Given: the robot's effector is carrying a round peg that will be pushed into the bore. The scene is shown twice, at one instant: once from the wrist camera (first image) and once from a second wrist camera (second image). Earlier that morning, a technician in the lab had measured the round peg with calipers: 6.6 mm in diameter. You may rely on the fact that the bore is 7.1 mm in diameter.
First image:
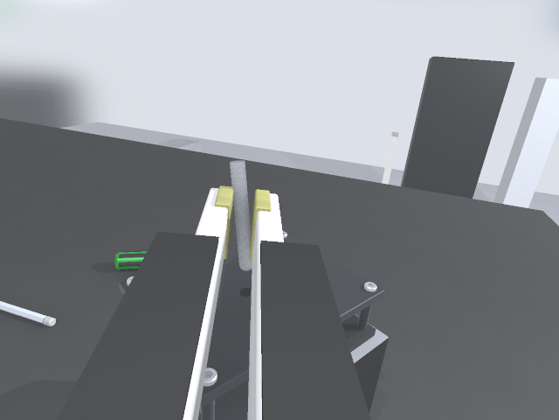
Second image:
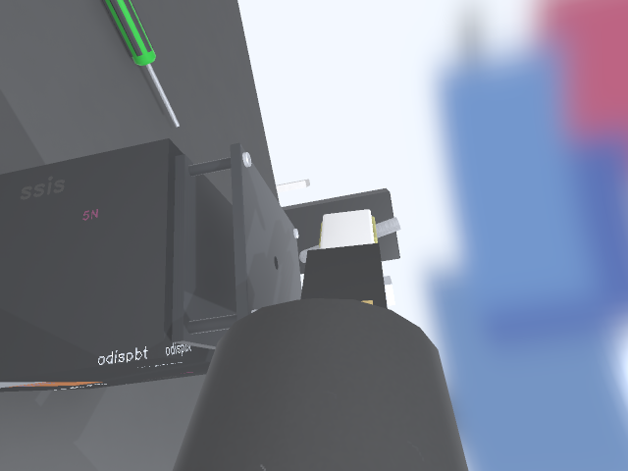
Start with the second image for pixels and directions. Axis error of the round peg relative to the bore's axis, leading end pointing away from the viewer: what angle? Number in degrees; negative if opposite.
-1.9
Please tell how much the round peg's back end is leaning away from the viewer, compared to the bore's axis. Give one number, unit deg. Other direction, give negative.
+1.9
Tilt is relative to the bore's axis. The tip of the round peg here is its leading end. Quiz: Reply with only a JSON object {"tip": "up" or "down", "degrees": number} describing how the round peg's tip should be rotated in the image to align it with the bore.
{"tip": "up", "degrees": 10.5}
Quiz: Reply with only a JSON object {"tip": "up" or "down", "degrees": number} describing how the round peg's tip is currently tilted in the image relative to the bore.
{"tip": "down", "degrees": 10.5}
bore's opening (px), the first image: (245, 292)
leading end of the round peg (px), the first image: (246, 270)
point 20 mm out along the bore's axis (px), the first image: (247, 256)
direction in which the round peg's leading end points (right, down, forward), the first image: [0.06, 0.96, 0.26]
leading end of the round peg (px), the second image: (299, 258)
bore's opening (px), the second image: (276, 262)
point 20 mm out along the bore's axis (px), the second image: (314, 256)
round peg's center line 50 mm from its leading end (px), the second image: (395, 224)
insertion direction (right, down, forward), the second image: [-0.98, 0.17, 0.13]
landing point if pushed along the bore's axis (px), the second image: (276, 262)
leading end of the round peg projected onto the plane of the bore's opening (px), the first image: (245, 291)
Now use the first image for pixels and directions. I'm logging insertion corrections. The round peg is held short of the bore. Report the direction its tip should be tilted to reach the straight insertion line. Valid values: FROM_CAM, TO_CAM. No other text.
FROM_CAM
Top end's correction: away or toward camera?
toward
